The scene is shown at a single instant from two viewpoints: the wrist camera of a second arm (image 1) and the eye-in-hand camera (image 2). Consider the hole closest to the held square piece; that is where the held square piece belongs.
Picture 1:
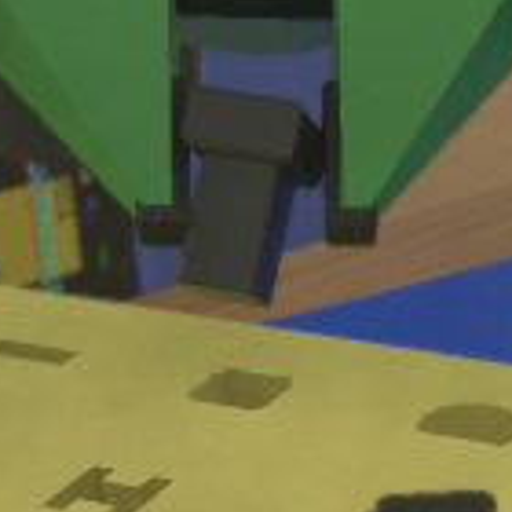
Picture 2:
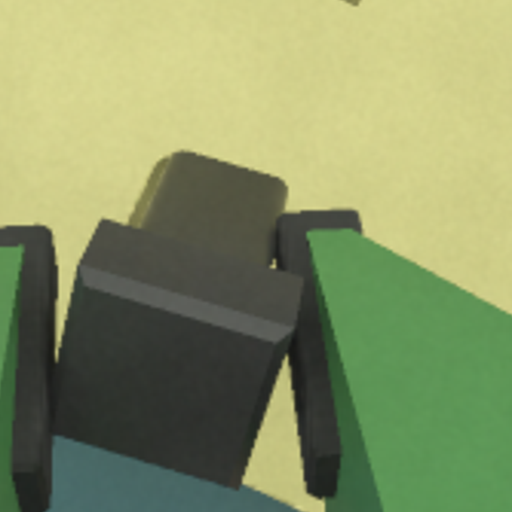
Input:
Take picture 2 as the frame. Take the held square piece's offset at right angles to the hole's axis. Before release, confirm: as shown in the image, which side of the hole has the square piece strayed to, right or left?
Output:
Right
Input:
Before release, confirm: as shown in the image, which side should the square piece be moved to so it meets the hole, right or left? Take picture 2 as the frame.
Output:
Left
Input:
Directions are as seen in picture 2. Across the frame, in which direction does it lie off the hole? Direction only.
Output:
right
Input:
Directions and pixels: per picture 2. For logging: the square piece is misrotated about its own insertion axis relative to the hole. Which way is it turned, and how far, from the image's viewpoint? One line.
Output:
counterclockwise 11 degrees
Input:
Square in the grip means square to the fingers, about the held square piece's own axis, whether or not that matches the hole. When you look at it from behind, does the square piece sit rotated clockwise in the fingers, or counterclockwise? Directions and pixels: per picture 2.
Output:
clockwise
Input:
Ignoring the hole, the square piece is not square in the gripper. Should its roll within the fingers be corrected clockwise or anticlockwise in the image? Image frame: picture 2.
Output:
Anticlockwise
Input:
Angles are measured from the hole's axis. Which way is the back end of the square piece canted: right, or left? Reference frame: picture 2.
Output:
It's canted left.
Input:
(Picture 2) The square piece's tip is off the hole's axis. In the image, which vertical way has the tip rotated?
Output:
Up
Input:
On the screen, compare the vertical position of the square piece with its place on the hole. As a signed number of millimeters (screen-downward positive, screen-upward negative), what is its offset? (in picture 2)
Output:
-1.0 mm
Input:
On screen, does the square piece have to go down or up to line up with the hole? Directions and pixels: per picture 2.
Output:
Down
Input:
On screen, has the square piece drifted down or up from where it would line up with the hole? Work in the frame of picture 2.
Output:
Up
